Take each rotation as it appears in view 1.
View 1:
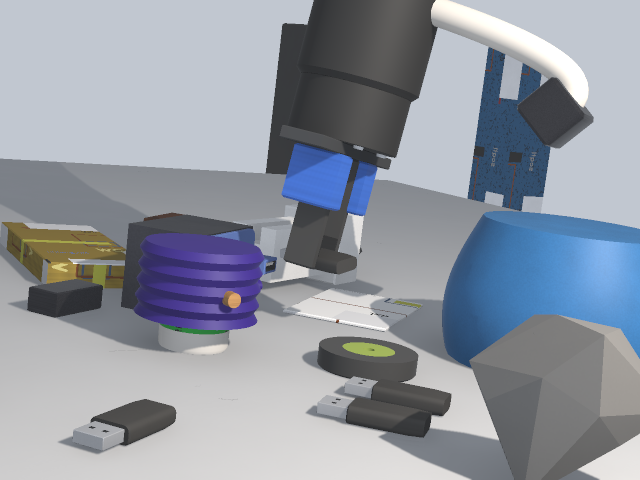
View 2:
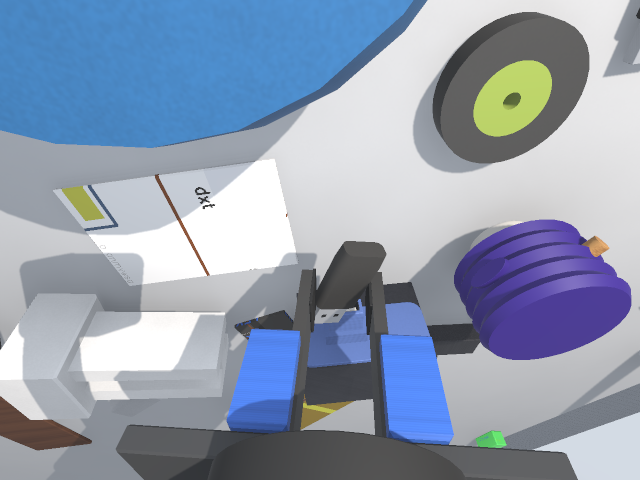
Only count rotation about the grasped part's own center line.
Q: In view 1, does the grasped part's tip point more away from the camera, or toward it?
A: Away

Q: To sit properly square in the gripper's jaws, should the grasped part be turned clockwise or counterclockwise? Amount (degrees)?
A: Clockwise, 19 degrees
